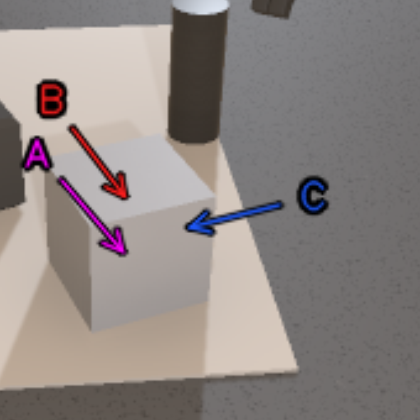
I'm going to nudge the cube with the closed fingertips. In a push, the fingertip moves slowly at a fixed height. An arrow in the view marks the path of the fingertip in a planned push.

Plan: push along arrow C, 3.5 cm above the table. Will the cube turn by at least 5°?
Yes
